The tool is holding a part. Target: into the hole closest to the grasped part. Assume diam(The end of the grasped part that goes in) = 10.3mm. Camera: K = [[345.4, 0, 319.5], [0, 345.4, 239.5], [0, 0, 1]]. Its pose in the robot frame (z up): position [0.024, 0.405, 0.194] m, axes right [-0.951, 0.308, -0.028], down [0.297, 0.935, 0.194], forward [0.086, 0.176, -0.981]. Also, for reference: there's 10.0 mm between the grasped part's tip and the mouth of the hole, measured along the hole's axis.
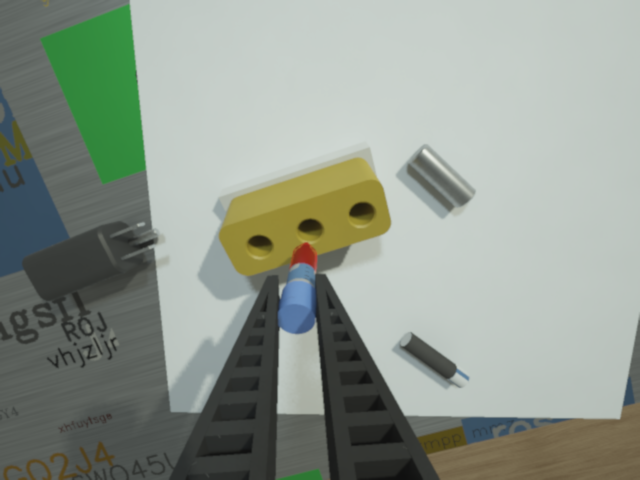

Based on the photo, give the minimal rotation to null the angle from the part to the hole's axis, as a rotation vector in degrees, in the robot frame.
[-3, -5, 2]

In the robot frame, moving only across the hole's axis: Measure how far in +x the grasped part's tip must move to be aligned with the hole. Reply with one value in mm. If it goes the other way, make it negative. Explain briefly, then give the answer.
Move right ≈ 2.2 mm, along [-0.97, 0.22, -0.08]
Move away from the camera ≈ -0.9 mm, along [0.24, 0.92, -0.32]
x: 2.2 × -0.97 + -0.9 × 0.24 = -2.4 mm
Answer: -2.4

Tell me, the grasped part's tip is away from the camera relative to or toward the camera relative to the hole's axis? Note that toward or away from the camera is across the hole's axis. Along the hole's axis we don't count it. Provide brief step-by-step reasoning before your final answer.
Tip at (306, 244), hole at (310, 231)
Gap along the axis ≈ 10.0 mm
Pushed straight in, it lands at (305, 233)
Its miss has a component of 1.8 px away from the camera
Scale that way ≈ 1.9 px/mm
Offset = 1.8 / 1.9 = 0.9 mm
Answer: Away

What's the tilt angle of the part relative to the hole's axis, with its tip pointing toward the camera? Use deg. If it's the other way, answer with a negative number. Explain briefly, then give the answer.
If it were straight, the part would be seen about 30° from end-on
It's seen about 29° from end-on
Its back end leans 30 - 29 = 1° toward the camera, so its tip points away from the camera
Answer: -1

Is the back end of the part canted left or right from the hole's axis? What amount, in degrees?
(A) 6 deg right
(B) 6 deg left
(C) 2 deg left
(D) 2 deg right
B

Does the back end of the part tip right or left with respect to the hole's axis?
Left

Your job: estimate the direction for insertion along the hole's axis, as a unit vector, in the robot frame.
[0.00, -0.33, -0.94]

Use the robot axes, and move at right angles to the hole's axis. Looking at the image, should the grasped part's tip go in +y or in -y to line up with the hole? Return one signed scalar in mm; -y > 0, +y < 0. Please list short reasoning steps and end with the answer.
Move right ≈ 2.2 mm, along [-0.97, 0.22, -0.08]
Move away from the camera ≈ -0.9 mm, along [0.24, 0.92, -0.32]
y: 2.2 × 0.22 + -0.9 × 0.92 = -0.3 mm
Answer: 0.3

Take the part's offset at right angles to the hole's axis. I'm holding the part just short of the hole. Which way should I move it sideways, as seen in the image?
Right.

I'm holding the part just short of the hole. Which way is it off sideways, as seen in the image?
Left.
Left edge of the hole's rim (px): (297, 232)
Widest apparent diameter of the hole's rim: 25 px
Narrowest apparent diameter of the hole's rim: 22 px
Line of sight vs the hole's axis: 28 deg
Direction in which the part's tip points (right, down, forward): [0.03, -0.47, 0.88]
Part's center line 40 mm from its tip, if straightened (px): (311, 304)
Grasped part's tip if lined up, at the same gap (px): (311, 242)
